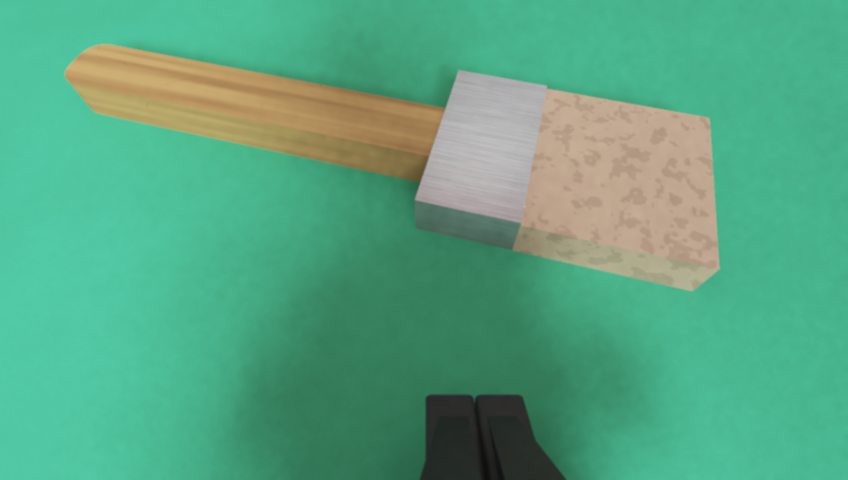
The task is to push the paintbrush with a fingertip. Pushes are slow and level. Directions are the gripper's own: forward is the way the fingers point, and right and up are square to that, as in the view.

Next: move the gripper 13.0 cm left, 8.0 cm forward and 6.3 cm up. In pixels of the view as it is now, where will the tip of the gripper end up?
(40, 69)

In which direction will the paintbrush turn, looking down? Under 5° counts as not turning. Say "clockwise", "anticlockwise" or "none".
none
